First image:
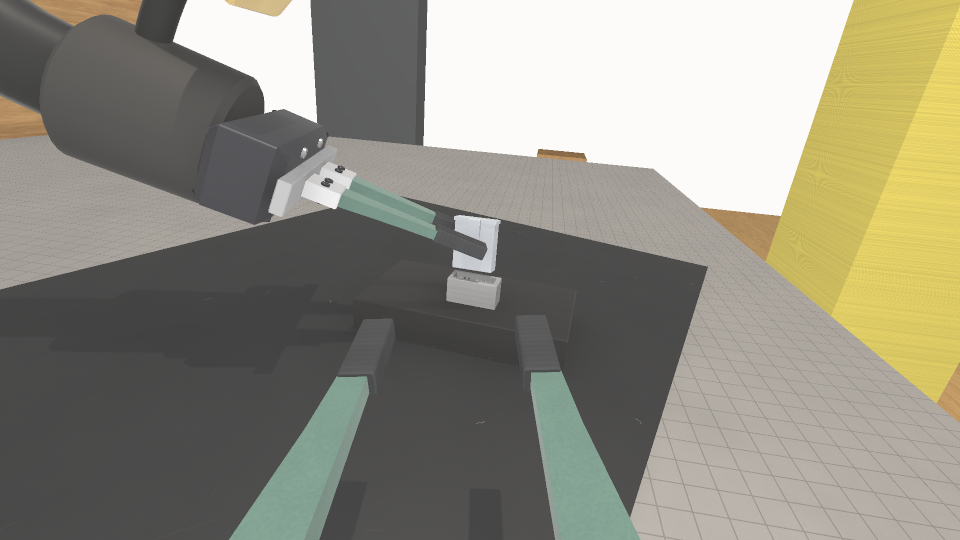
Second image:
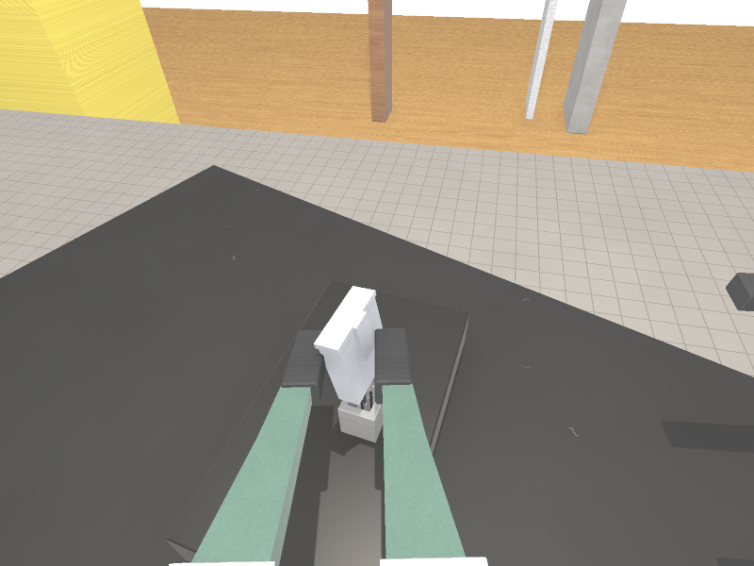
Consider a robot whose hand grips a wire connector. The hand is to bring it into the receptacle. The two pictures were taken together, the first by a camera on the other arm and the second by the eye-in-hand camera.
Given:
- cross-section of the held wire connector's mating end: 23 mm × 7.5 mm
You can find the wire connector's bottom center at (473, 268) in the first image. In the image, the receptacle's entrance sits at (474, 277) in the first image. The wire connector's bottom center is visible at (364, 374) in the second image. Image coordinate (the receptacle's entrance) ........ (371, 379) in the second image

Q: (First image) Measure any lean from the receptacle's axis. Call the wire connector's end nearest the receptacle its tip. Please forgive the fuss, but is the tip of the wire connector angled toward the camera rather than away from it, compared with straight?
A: Yes
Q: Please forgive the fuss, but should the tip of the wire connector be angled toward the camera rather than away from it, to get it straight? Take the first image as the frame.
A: No
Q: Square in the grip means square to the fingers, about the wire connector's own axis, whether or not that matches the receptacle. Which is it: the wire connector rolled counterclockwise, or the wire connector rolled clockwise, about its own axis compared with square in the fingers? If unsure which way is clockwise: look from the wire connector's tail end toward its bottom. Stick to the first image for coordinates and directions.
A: Clockwise
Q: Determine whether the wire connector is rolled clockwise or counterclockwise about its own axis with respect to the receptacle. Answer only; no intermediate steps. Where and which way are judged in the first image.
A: Clockwise
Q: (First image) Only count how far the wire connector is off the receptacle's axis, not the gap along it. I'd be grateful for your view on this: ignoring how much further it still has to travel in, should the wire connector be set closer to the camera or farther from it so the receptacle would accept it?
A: closer
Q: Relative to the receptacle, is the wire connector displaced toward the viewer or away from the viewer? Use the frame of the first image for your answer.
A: Away from the viewer
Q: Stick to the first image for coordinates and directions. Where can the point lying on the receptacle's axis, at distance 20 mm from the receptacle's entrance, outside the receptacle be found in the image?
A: (477, 244)
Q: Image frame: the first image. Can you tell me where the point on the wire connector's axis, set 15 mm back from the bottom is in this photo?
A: (475, 242)
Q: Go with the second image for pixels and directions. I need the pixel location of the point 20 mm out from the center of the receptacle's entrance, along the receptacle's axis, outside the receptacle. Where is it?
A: (369, 342)
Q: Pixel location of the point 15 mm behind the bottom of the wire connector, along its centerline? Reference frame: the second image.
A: (355, 345)
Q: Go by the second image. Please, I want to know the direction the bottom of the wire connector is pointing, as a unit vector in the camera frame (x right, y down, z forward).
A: [0.18, 0.73, 0.66]
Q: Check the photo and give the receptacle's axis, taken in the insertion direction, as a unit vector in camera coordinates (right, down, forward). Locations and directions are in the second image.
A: [0.02, 0.73, 0.68]
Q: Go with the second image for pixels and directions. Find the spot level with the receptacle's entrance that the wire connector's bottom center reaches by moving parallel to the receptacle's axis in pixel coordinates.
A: (365, 382)
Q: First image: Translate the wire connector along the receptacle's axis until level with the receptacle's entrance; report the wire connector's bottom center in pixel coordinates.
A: (473, 276)
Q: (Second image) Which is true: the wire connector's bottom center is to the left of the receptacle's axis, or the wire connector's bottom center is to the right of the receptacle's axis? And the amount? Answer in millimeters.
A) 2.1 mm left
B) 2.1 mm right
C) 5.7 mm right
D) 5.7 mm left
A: A
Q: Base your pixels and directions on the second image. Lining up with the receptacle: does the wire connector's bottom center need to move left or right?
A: Right
